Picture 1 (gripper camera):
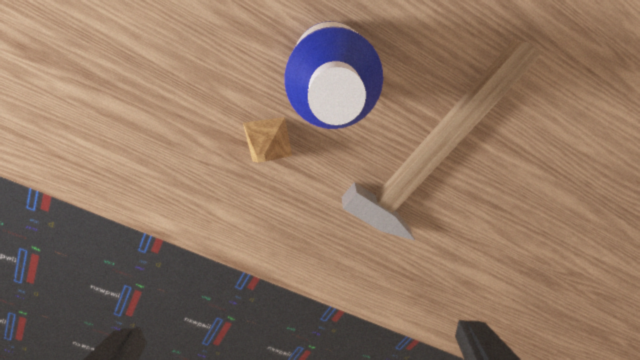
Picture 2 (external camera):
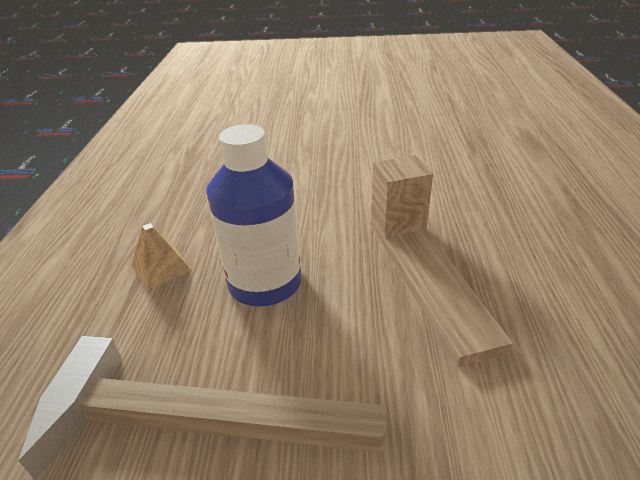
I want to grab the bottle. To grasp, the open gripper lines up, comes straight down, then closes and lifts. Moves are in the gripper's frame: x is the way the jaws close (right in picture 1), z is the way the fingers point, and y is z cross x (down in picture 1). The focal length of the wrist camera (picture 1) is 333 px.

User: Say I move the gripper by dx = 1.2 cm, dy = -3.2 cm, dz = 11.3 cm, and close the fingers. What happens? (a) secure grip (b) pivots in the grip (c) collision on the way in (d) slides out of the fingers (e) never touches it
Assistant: a

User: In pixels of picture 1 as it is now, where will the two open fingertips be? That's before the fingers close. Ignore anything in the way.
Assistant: [252, 98] and [408, 93]

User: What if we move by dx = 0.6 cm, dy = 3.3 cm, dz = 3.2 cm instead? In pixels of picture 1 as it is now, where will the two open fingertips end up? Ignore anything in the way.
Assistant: [221, 319] and [426, 314]

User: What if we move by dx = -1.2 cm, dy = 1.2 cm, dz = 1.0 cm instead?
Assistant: [129, 333] and [396, 327]

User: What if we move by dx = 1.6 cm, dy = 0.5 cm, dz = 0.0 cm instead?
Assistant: [212, 346] and [516, 339]

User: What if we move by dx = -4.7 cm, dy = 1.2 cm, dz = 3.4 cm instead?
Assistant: [68, 279] and [285, 274]

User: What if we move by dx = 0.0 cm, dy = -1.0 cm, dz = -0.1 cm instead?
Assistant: [131, 311] and [463, 303]

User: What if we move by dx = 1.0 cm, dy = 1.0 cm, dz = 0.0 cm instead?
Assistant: [193, 359] and [489, 352]
